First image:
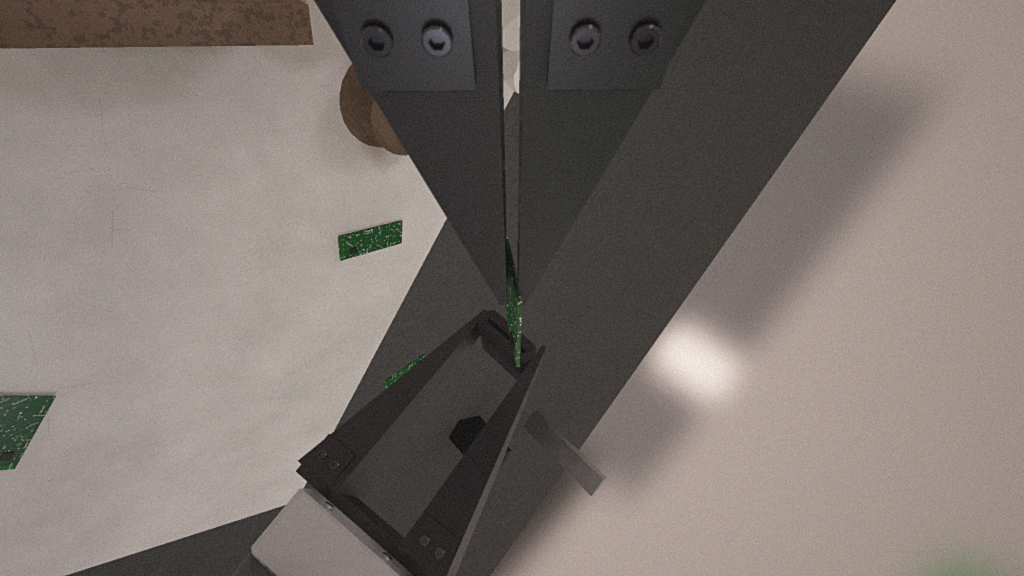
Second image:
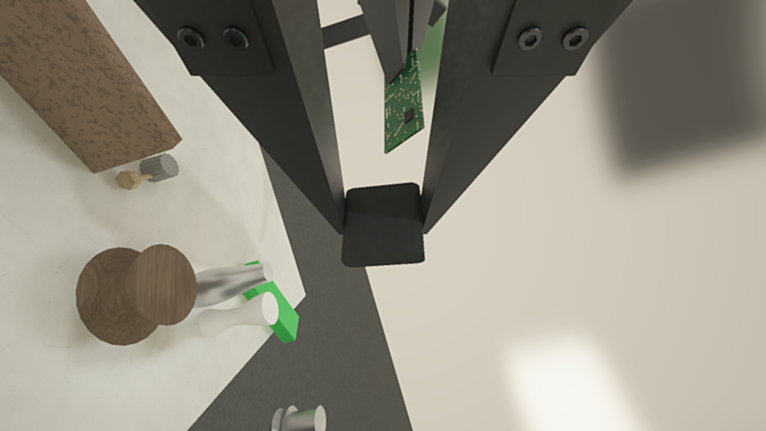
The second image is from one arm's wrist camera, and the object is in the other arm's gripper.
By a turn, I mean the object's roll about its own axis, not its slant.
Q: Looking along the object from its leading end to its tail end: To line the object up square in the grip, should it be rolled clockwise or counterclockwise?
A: Counterclockwise
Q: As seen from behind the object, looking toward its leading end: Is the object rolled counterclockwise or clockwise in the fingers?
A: Counterclockwise
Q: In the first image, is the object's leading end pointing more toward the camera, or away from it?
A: Away
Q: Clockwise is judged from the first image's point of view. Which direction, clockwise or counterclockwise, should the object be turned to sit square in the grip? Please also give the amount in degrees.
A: 10° clockwise
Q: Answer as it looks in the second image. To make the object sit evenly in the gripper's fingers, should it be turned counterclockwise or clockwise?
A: Counterclockwise
